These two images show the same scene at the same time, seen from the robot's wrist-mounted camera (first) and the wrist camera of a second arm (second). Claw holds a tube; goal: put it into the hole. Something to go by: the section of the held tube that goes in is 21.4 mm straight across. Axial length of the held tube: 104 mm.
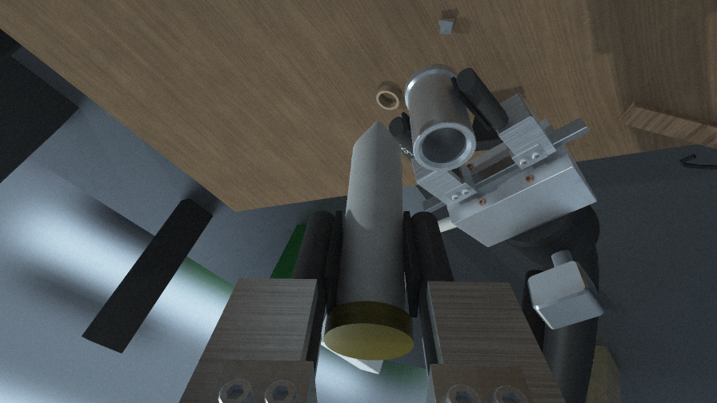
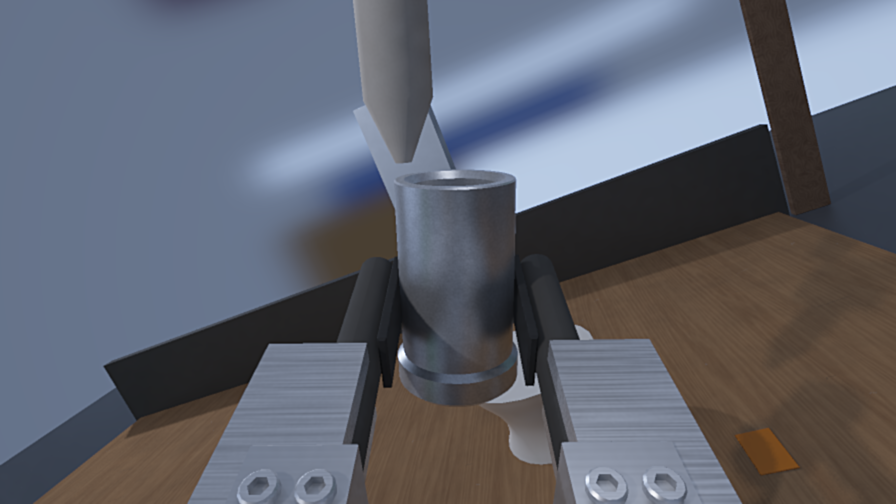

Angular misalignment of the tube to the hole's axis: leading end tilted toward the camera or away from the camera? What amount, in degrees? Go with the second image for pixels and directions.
1 degree toward

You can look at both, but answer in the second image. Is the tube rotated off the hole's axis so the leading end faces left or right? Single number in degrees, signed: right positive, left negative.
2

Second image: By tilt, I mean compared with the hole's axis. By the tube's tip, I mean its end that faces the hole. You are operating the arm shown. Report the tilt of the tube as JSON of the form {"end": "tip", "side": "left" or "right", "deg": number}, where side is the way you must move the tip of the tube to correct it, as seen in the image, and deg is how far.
{"end": "tip", "side": "left", "deg": 2}

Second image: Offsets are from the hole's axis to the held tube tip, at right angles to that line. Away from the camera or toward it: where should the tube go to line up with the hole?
Toward it

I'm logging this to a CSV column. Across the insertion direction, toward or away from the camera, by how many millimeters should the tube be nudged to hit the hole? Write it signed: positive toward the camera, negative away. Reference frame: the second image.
32.8

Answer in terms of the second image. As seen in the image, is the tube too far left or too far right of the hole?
Too far left

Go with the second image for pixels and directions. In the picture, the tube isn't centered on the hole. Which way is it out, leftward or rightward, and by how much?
Leftward, 14.3 mm
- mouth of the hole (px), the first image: (444, 148)
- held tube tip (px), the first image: (378, 126)
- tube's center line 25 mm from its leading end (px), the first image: (376, 161)
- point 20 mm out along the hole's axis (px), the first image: (450, 175)
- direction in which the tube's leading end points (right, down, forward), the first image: [0.06, -0.73, 0.68]
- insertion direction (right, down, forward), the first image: [0.03, -0.72, 0.69]
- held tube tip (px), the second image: (403, 162)
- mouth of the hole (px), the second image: (454, 177)
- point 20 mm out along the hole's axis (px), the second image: (453, 94)
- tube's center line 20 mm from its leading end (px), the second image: (398, 96)
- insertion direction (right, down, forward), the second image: [0.02, 0.95, 0.30]
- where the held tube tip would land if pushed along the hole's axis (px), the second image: (403, 163)
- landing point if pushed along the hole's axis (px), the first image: (378, 125)

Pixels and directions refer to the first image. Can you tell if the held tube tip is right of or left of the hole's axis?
left

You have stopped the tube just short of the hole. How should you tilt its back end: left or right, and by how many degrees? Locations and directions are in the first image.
Right, 2°
